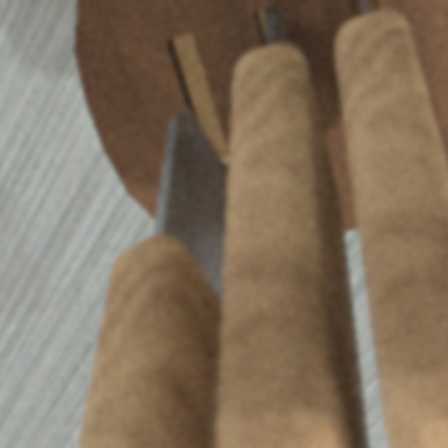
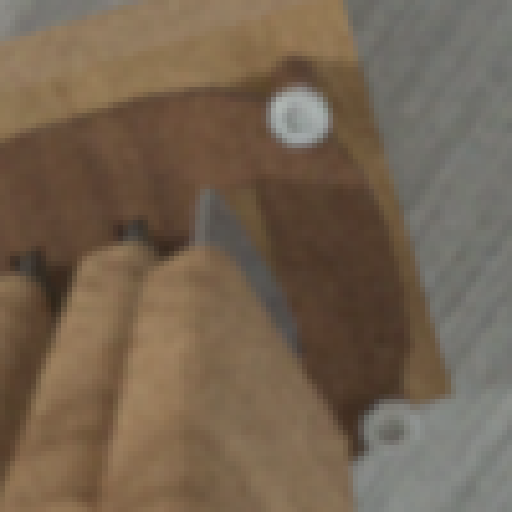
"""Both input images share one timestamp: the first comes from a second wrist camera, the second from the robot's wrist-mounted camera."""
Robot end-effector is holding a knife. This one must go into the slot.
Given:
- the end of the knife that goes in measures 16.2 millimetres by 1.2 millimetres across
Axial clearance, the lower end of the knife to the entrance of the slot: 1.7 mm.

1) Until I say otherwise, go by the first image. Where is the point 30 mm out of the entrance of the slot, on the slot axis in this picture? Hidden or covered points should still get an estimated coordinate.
(192, 219)
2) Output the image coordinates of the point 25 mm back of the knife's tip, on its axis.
(206, 239)
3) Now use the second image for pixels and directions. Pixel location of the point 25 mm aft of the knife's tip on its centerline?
(247, 306)
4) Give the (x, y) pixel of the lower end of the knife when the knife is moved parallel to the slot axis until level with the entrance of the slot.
(248, 238)
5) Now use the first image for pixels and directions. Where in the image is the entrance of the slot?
(202, 113)
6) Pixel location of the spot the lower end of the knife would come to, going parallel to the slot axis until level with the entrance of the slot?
(213, 144)
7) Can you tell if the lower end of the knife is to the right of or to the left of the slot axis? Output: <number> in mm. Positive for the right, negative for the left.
1.7
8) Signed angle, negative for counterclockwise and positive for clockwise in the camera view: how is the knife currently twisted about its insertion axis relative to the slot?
-15°
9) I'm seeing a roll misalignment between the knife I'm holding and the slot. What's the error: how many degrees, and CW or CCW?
15° CCW
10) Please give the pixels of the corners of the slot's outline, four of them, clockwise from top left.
(165, 41), (191, 32), (236, 180), (212, 187)
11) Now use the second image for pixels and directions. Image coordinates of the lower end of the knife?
(248, 242)
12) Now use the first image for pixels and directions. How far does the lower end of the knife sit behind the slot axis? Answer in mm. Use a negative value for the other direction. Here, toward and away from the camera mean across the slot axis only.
3.6
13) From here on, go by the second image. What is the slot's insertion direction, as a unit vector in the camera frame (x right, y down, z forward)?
[0.00, -0.23, 0.97]
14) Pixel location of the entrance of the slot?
(261, 274)
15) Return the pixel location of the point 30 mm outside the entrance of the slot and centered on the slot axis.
(262, 357)
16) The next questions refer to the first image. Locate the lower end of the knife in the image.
(213, 149)
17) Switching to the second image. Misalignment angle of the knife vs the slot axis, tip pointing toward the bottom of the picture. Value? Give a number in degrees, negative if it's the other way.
0
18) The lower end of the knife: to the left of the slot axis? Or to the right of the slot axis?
left
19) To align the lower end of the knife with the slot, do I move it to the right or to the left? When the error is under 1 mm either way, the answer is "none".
right
